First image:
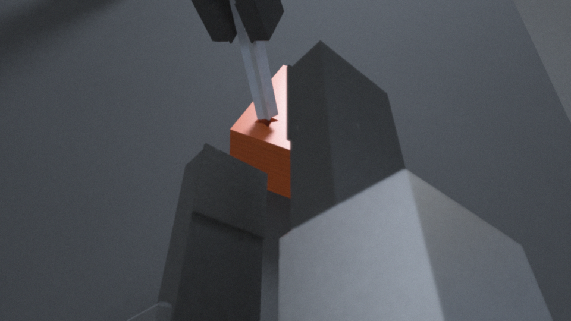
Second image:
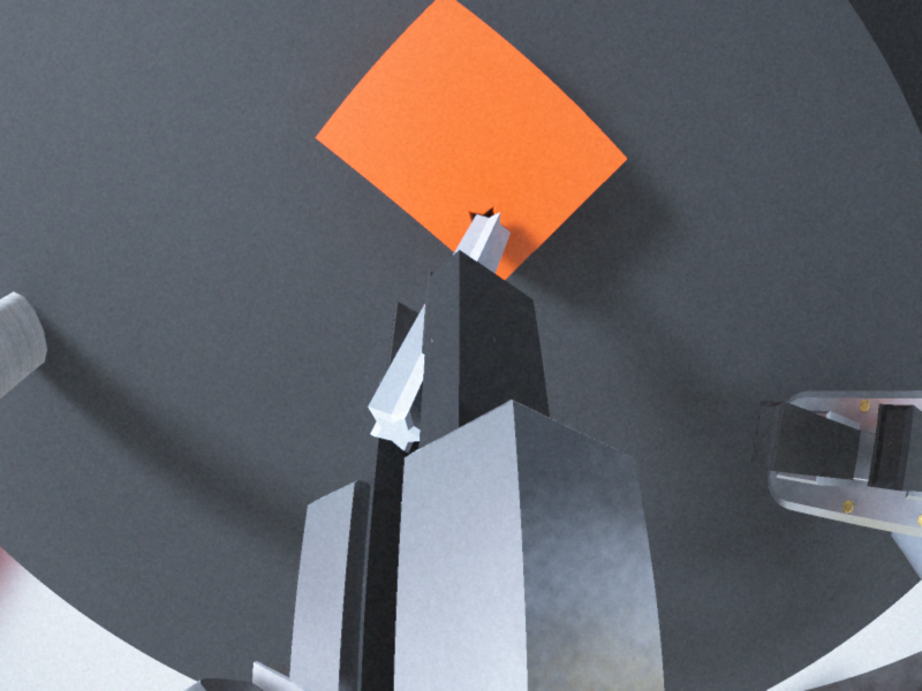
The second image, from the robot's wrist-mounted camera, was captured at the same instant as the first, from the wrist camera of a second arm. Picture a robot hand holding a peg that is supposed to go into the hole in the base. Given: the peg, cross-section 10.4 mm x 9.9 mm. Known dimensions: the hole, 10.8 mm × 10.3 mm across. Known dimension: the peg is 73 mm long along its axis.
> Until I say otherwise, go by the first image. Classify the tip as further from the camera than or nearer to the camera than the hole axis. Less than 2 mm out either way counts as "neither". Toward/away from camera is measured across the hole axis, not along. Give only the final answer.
neither

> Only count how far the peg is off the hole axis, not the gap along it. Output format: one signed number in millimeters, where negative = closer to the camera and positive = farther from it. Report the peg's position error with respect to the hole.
-1

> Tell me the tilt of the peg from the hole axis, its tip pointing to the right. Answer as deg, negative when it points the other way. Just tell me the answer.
16.0

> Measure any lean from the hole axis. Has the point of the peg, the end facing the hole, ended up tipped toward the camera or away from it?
Toward the camera
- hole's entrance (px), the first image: [265, 119]
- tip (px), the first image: [267, 116]
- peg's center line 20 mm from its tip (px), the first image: [259, 78]
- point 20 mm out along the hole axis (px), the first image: [269, 84]
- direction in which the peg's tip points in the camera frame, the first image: [0.16, 0.80, 0.58]
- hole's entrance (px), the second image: [485, 225]
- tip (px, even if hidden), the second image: [491, 227]
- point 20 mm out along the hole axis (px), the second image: [487, 241]
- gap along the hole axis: 3 mm
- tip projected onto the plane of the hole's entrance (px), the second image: [491, 225]
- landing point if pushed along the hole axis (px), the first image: [267, 121]

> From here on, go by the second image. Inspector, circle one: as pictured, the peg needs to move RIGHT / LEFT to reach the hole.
Left
